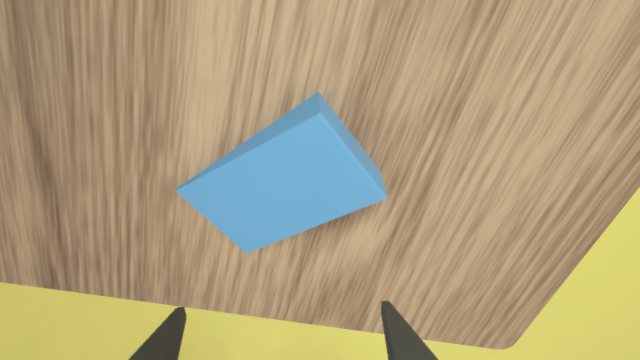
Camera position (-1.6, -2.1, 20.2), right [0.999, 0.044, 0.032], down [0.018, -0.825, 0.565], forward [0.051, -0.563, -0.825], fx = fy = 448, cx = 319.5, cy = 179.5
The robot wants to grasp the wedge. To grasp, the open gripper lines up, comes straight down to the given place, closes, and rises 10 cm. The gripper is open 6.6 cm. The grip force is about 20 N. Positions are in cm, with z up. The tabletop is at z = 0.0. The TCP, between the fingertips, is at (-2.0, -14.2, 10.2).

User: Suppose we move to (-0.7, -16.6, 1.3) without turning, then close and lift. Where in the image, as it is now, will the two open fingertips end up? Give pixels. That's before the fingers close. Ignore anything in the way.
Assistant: (252, 204) and (375, 201)

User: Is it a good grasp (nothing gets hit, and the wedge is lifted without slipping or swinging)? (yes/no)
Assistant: no
